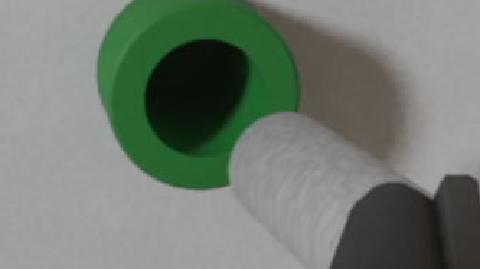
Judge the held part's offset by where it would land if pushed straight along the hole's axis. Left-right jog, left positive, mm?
5 mm
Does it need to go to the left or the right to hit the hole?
left
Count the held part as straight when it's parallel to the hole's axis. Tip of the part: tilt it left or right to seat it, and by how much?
Right by 5°
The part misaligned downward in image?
Yes
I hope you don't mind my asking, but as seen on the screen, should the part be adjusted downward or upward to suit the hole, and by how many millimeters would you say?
Upward, 3 mm
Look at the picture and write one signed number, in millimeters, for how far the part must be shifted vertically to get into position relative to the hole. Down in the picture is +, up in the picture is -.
-3 mm
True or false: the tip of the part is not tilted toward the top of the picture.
True
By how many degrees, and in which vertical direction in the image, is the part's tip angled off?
3° down
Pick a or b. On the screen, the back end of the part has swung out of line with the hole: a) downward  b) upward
b
